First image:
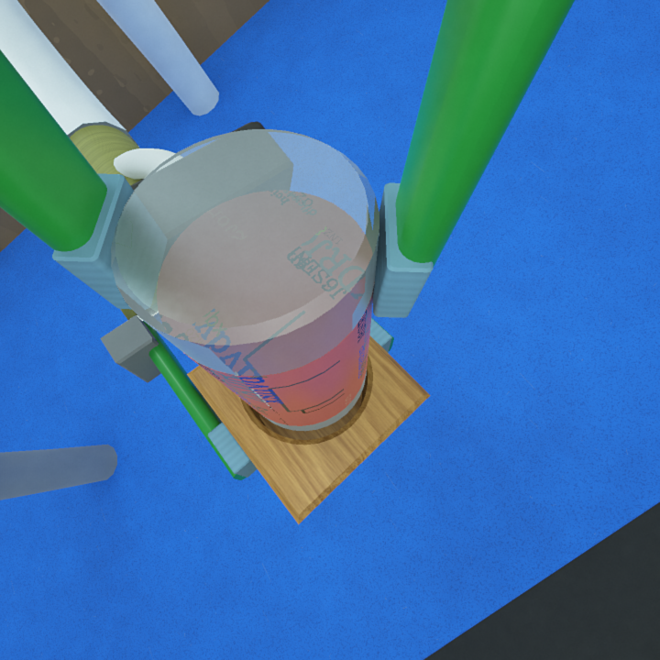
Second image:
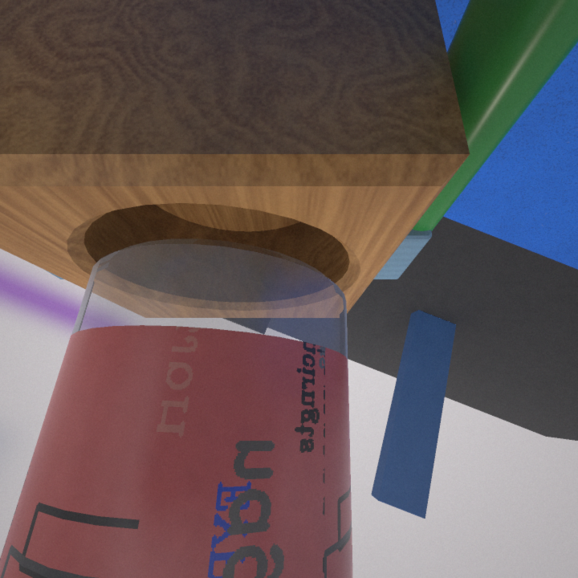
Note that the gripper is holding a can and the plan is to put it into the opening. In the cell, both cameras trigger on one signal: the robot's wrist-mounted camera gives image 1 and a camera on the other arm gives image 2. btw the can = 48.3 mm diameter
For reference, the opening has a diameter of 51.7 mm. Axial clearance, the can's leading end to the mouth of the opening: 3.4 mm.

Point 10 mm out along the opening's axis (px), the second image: [223, 325]
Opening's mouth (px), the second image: [226, 279]
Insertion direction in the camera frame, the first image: [-0.01, 0.41, 0.91]
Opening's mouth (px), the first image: [305, 374]
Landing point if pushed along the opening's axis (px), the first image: [306, 373]
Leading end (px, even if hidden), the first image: [306, 370]
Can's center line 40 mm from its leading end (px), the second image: [198, 527]
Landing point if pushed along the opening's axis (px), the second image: [229, 278]
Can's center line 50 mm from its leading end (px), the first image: [282, 313]
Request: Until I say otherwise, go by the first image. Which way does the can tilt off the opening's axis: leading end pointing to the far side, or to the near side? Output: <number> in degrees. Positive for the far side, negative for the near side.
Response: -2
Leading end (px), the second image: [228, 294]
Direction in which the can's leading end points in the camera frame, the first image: [0.06, 0.42, 0.91]
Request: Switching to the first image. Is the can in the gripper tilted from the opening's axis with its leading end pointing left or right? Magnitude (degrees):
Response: Right, 4°
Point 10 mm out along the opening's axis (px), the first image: [304, 366]
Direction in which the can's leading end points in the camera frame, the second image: [0.05, -0.93, 0.36]
